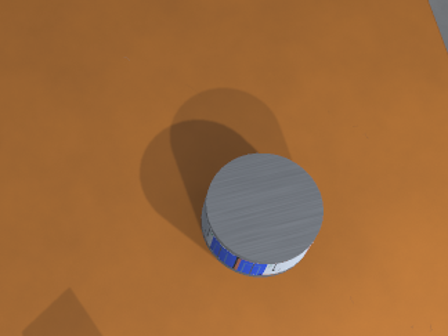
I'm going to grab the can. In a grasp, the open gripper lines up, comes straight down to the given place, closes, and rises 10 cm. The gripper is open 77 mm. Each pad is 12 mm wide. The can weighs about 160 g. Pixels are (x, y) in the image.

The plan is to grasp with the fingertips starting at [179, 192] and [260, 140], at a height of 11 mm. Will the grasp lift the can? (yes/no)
no
